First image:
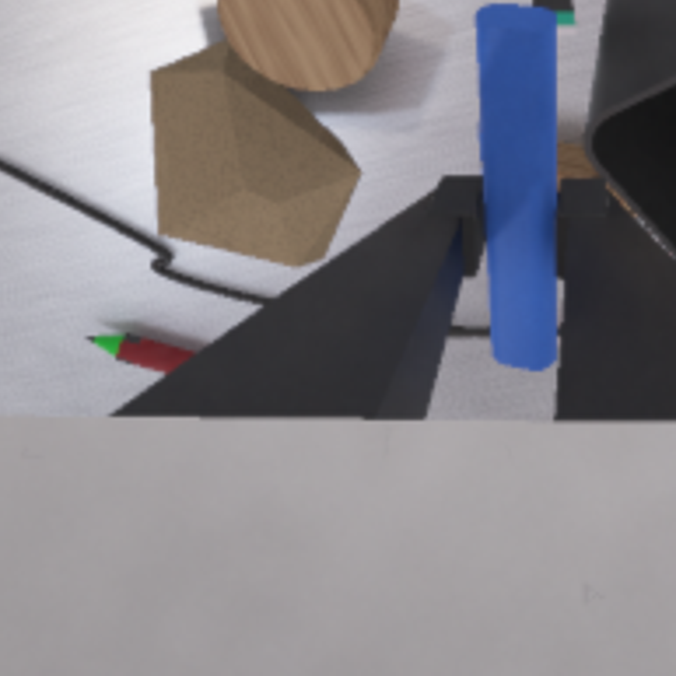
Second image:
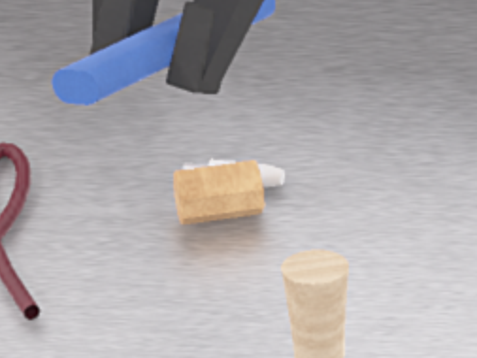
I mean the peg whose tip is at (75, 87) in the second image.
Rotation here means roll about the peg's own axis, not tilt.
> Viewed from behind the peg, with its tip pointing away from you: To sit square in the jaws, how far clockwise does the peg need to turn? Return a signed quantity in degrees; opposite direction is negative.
-13
